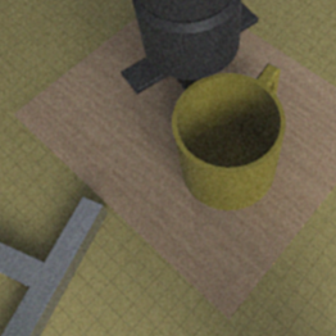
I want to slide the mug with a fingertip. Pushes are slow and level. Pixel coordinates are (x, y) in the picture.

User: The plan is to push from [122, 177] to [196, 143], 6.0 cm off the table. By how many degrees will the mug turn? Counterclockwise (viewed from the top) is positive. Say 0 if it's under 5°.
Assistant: 0
